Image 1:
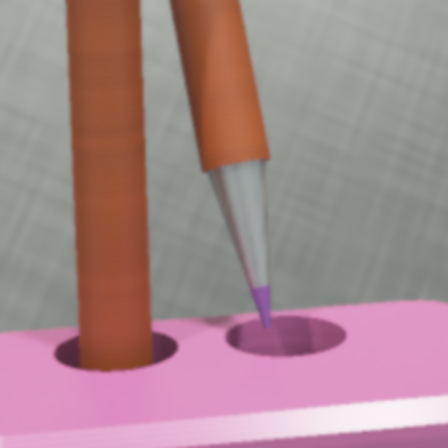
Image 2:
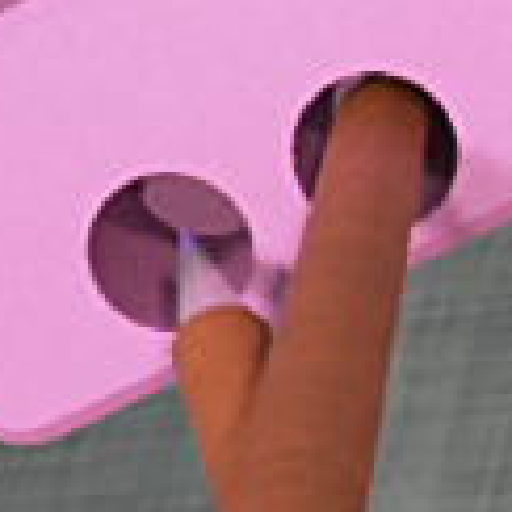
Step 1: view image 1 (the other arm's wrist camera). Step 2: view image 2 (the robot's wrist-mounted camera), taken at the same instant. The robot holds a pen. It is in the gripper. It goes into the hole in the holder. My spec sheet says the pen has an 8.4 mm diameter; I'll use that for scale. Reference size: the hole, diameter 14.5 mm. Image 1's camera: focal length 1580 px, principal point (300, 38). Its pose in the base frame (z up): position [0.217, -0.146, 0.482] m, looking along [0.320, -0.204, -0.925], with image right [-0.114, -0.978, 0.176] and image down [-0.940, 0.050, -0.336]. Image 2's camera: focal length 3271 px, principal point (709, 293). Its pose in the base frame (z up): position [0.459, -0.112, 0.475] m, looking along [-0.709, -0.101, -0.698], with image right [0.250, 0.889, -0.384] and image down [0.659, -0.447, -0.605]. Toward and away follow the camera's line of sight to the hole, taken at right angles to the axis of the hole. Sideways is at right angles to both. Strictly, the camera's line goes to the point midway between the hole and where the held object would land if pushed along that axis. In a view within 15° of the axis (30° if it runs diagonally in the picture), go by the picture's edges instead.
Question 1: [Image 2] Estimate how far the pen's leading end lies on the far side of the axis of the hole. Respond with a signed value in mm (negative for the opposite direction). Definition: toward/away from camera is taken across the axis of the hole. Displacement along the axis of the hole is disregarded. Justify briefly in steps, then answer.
Image 2: leading end at (185, 233), hole at (170, 252)
Image 1: leading end at (267, 327), hole at (285, 335)
Let g be the gap along the axis, d the offset away from image 2's camera, and s the offset to the right in image 2
s ≈ 0.5 mm
In image 2 it looks -2.0 mm out along the axis: 0.31 g + 0.95 d = -2.0
In image 1 it looks 0.9 mm out along the axis: 0.94 g + 0.25 d + 0.21 s = 0.9
Solving: g = 1.5 mm, d = -2.6 mm
Answer: -2.6
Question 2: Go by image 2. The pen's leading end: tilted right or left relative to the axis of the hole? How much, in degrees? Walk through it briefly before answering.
Leading end at (185, 233)
30 mm back along its center line: (245, 419)
If it were straight, that would be at (141, 342)
The difference has a component of 125.9 px right
At about 12.95 px/mm, that's 125.9 / 12.95 = 9.7 mm
Its tail end leans asin(9.7 / 30) = 19° that way, so its leading end points left
Answer: Left, 19 deg
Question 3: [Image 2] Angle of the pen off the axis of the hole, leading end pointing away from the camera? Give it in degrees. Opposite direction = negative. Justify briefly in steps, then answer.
Leading end at (185, 233)
30 mm back along its center line: (245, 419)
If it were straight, that would be at (141, 342)
The difference has a component of 43.3 px away from the camera
At about 12.11 px/mm, that's 43.3 / 12.11 = 3.6 mm
Its tail end leans asin(3.6 / 30) = 7° that way, so its leading end points towards the camera
Answer: -7
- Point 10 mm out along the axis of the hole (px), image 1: (283, 253)
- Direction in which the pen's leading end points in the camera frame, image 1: [0.20, 0.97, -0.15]
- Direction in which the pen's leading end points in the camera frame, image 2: [-0.29, -0.50, 0.81]
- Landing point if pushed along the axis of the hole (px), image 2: (187, 228)
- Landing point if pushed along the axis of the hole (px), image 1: (268, 341)
